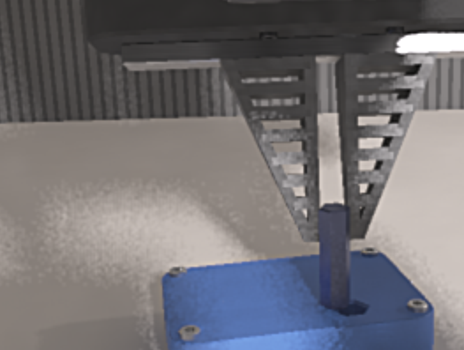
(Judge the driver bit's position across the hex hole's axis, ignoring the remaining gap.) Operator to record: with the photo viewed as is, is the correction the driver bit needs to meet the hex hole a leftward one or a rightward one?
Rightward
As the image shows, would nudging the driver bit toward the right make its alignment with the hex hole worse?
No
